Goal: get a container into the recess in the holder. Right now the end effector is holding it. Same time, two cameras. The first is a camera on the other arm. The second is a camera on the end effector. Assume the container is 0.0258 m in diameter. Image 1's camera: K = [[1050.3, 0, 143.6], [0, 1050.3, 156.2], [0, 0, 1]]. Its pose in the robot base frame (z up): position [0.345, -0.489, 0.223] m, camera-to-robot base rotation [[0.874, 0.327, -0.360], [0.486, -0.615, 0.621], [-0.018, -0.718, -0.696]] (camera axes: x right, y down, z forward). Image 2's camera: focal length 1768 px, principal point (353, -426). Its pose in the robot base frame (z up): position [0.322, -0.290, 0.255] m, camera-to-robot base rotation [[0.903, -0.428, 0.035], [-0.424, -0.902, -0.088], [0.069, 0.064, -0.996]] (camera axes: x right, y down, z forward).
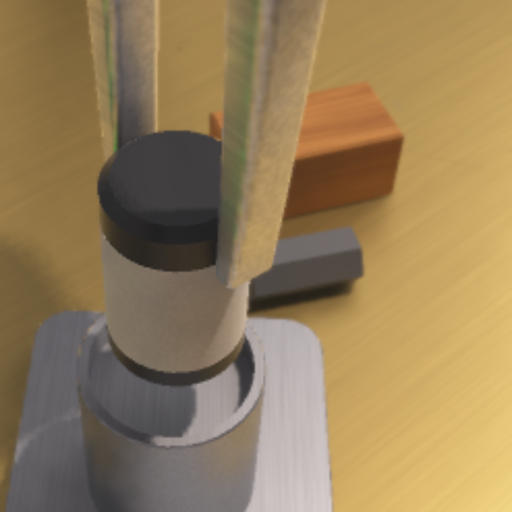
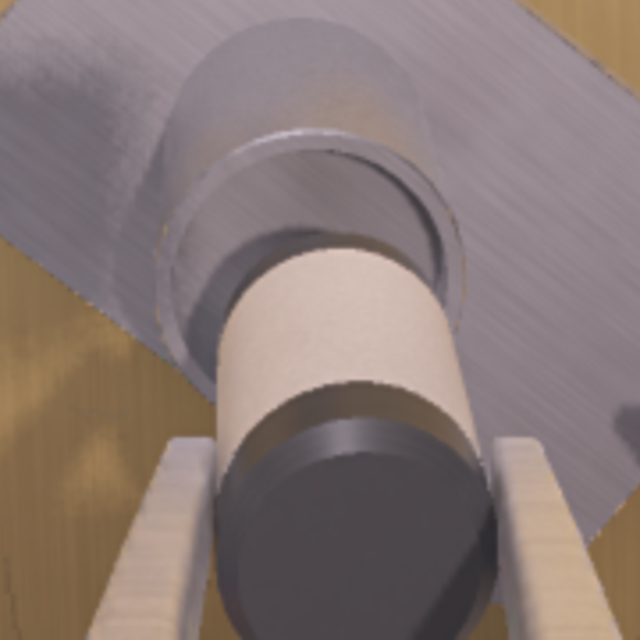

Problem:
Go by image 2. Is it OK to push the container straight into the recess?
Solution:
Yes. It's lined up and straight, so guide it straight in.
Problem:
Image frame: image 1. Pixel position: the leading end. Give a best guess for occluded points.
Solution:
(176, 334)
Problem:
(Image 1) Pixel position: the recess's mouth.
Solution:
(171, 363)
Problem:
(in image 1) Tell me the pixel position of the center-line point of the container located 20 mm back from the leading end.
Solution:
(176, 265)
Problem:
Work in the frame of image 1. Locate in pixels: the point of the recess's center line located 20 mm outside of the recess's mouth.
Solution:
(170, 300)
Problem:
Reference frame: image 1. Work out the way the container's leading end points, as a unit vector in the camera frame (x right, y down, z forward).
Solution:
[0.02, 0.72, 0.70]
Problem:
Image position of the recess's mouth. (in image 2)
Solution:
(310, 284)
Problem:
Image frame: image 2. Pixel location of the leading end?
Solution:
(333, 335)
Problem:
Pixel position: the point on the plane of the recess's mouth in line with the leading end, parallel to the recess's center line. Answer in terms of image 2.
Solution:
(327, 286)
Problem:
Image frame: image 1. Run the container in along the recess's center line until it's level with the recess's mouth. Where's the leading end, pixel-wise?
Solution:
(175, 370)
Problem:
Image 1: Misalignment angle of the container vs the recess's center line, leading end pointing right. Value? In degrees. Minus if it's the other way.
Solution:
0
